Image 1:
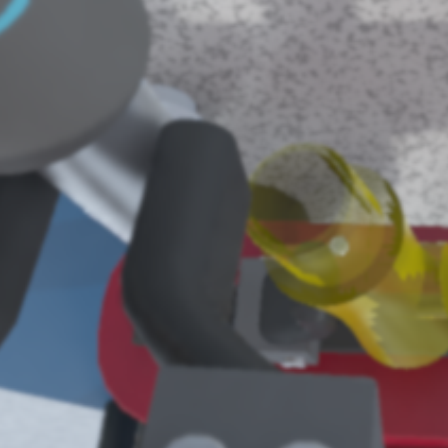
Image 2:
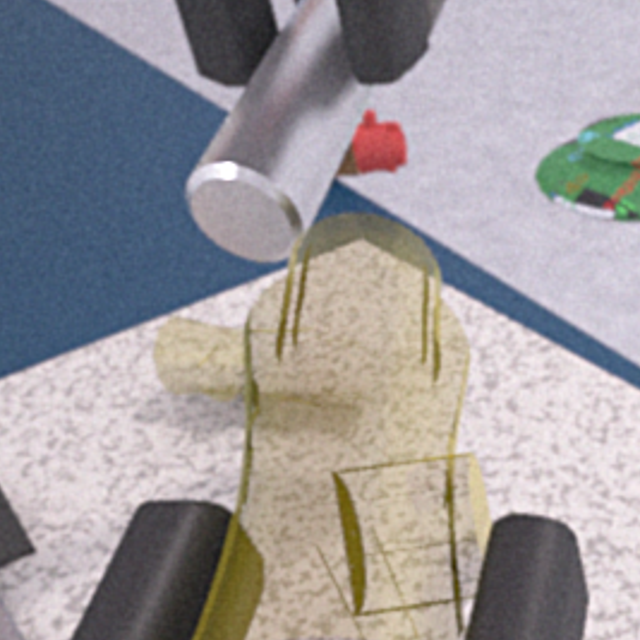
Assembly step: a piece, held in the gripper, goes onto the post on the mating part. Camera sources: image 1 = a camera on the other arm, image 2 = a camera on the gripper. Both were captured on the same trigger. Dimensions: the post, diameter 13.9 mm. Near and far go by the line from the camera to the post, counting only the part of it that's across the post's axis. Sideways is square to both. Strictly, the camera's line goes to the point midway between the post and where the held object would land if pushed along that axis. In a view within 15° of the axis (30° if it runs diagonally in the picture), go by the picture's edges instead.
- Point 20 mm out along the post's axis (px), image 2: (181, 333)
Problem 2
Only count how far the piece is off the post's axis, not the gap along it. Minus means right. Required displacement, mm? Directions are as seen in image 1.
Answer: 15 mm
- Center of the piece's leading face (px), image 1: (296, 196)
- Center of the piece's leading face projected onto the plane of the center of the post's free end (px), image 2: (371, 263)
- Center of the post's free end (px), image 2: (242, 220)
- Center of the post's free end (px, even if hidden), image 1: (191, 229)
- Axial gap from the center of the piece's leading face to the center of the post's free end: 3 mm
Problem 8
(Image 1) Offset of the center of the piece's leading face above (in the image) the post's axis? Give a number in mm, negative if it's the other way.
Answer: +6
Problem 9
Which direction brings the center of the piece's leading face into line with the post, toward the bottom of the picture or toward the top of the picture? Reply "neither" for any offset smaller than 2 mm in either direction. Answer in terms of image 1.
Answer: Down
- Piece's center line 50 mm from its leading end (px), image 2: (341, 596)
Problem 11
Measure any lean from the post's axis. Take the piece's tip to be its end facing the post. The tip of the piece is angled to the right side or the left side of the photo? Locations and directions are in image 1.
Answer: It is angled to the left side.
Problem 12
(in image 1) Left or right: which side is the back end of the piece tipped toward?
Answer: Right
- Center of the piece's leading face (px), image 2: (366, 277)
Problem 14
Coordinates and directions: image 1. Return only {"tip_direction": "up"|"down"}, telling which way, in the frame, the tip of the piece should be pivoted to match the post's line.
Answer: {"tip_direction": "down"}
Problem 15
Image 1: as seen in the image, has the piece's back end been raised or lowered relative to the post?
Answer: it's been lowered.
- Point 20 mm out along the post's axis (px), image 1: (222, 263)
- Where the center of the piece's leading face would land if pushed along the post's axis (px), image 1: (293, 191)
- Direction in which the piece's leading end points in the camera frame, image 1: [-0.29, -0.41, -0.86]
